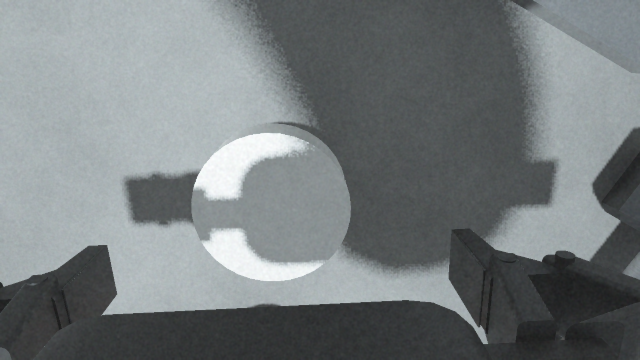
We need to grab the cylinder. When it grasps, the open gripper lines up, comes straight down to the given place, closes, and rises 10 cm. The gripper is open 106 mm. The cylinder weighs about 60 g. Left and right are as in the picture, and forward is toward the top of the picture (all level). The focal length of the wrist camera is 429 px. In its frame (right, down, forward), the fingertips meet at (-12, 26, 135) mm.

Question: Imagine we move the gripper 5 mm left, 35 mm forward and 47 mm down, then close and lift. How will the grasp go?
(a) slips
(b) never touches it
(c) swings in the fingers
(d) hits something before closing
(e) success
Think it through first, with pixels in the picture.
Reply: Open fingertips: (138, 130) and (408, 120)
Their height above the table: 15 mm
Way in: clear.
The fingers overlap it by 6 mm from their tips.
They meet a corner or a slope.
That's too steep for friction to hold.
Answer: a
